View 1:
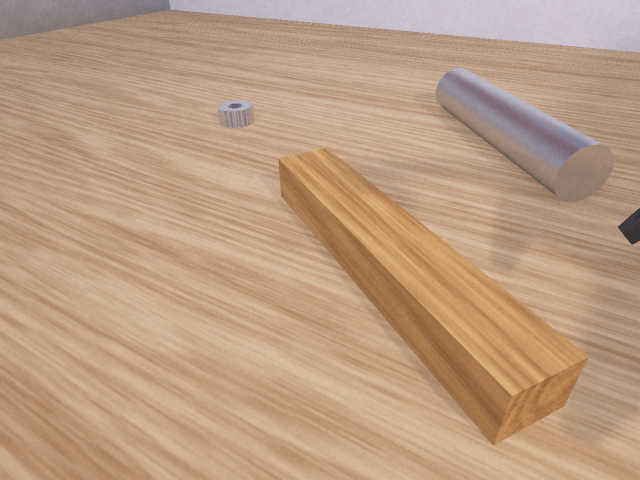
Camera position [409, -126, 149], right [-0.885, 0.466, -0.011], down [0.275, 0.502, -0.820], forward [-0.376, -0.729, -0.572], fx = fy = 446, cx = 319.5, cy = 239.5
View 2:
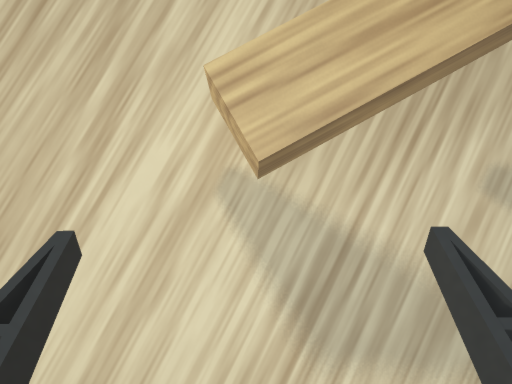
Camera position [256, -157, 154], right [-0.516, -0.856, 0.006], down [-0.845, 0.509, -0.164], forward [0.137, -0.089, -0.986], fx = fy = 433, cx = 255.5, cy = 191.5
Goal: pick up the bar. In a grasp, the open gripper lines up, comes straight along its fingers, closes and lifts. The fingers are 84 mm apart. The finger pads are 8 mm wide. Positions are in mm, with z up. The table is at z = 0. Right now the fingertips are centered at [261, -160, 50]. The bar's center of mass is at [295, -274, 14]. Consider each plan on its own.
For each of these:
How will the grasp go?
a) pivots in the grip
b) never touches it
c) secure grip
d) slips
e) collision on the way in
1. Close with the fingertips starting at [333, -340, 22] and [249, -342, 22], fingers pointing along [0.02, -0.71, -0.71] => c
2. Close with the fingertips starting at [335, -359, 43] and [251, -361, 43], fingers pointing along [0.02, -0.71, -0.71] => b
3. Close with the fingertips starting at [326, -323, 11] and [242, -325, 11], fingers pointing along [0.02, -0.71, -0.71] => c
